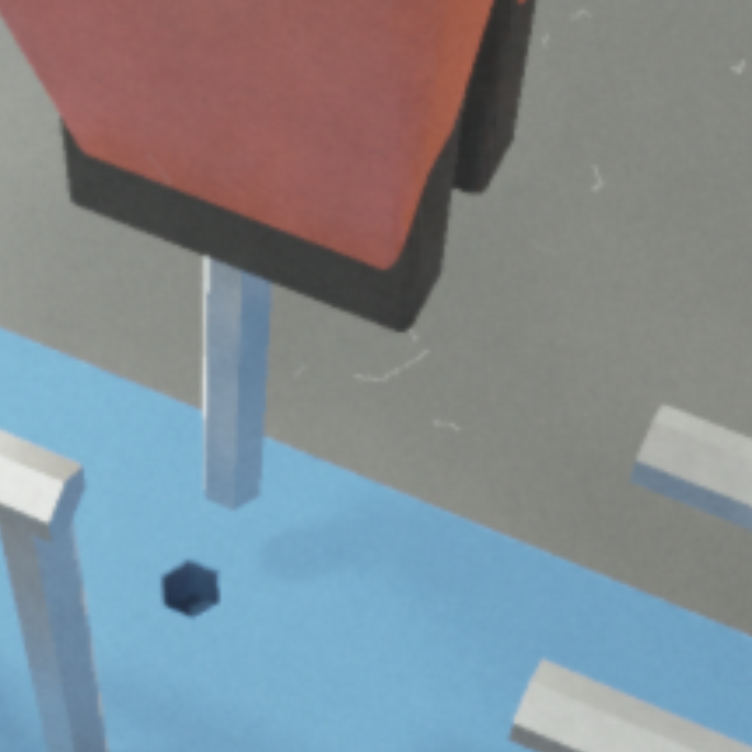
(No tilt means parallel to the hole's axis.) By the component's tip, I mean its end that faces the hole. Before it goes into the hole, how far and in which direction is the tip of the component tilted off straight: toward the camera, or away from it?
5.1° toward the camera

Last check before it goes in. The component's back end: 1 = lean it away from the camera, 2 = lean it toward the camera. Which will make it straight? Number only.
2

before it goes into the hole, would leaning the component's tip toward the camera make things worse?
yes

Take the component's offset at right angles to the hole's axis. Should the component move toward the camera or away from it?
toward

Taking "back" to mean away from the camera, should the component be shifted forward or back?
forward

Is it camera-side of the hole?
No.

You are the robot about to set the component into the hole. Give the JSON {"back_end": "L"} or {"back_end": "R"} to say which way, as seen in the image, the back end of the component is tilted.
{"back_end": "R"}

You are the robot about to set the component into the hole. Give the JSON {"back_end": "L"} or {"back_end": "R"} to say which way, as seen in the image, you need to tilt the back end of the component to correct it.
{"back_end": "L"}

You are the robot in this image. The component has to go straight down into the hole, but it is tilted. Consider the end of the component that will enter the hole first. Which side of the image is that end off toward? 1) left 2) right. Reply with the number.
1

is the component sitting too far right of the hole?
yes

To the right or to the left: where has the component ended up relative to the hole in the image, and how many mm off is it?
To the right, 2.8 mm

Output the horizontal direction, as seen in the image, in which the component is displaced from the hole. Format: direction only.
right
